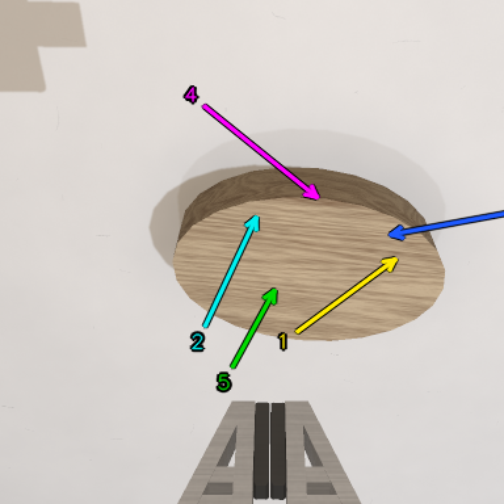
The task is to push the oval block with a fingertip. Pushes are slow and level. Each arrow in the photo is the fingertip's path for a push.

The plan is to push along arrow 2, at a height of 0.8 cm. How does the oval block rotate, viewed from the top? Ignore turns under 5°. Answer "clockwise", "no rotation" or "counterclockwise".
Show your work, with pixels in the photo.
The push goes from [205, 325] to [256, 217].
In the photo, it goes mostly up.
The center of mass is at [308, 257]. Projected to the push's height, it's at [308, 249].
The push's line passes left of the center of mass.
Pushing up, left of the center of mass, turns it clockwise.
Answer: clockwise
